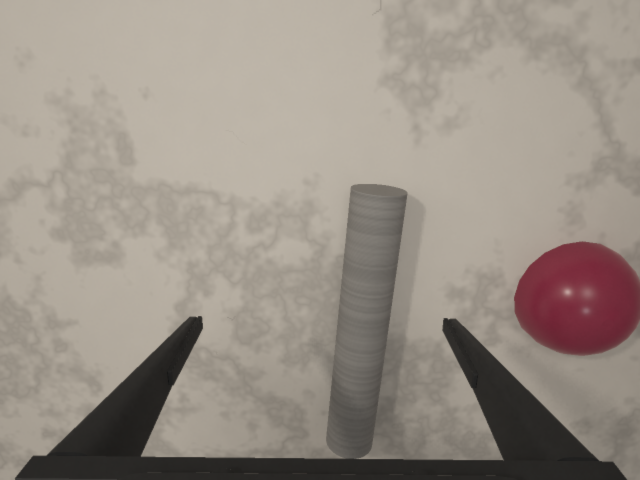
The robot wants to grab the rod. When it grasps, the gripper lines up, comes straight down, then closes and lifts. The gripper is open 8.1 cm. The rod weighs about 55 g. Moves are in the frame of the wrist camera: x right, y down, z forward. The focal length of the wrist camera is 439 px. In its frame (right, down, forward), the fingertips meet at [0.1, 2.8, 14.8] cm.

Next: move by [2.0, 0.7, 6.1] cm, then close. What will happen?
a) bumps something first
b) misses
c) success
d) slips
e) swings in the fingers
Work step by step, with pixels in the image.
Open fingertips: [278, 311] and [447, 313]
Their height above the table: 0.8 cm
Way in: clear.
The fingers overlap it by 1.6 cm from their tips.
Width at the pads: 2.3 cm
Once gripped, the pads press on it head-on.
Weight: about 55 g
Center of mass: [362, 327], 0.6 cm horizontally from the middle of where it's gripped
The pads can hold that.
Answer: c

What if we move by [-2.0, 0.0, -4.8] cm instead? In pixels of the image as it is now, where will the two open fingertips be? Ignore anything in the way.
[60, 361] and [414, 364]

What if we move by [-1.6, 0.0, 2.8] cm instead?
[181, 309] and [382, 310]

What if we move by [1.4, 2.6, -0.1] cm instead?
[243, 398] and [484, 400]
